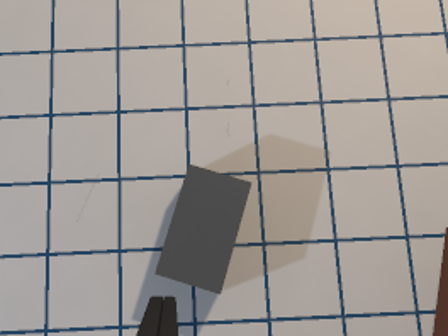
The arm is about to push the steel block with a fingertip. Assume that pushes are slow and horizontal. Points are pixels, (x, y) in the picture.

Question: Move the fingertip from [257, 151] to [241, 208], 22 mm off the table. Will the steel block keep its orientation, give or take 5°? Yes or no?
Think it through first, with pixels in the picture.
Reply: In the picture, it goes mostly down.
The center of mass is at [204, 229].
The push's line passes right of the center of mass.
Pushing down, right of the center of mass, turns it clockwise.
Answer: No
